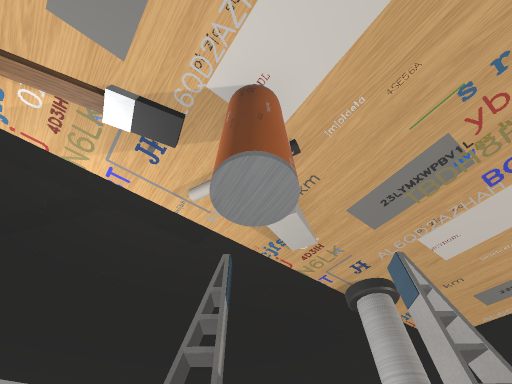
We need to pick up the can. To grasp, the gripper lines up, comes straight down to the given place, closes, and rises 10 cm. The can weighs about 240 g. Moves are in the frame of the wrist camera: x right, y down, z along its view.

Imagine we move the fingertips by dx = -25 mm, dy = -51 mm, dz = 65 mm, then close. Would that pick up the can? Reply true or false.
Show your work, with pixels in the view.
Open fingertips: (204, 162) and (304, 161)
Their height above the table: 98 mm
Way in: clear.
The fingers overlap it by 36 mm from their tips.
Width at the pads: 52 mm
Once gripped, the pads press on it head-on.
Weight: about 240 g
Center of mass: (254, 142), 1 mm horizontally from the middle of where it's gripped
The pads can hold that.
Answer: true

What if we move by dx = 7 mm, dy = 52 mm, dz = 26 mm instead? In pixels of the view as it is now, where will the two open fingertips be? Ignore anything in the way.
(250, 344) and (378, 343)
